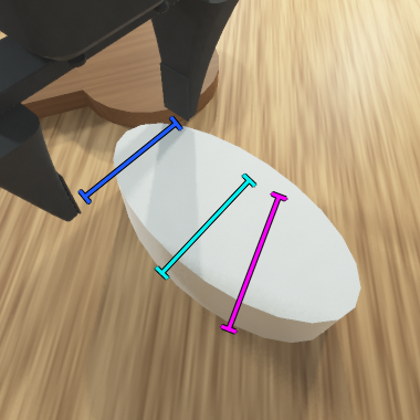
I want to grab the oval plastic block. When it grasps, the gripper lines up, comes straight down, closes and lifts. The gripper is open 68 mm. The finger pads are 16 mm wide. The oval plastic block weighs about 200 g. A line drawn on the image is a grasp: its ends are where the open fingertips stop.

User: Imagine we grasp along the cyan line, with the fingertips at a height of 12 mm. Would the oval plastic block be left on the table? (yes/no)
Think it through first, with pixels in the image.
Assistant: Open fingertips: [161, 272] and [249, 180]
Way in: clear.
The fingers overlap it by 24 mm from their tips.
Width at the pads: 62 mm
Once gripped, the pads press on it head-on.
Weight: about 200 g
Center of mass: [221, 226], 8 mm horizontally from the middle of where it's gripped
The pads can hold that.
Answer: no
